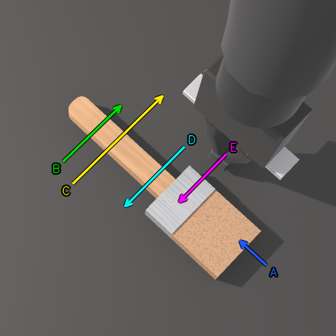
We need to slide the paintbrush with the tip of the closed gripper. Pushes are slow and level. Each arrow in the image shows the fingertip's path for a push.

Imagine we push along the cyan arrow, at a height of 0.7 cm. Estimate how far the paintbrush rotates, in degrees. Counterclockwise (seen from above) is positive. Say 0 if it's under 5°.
33
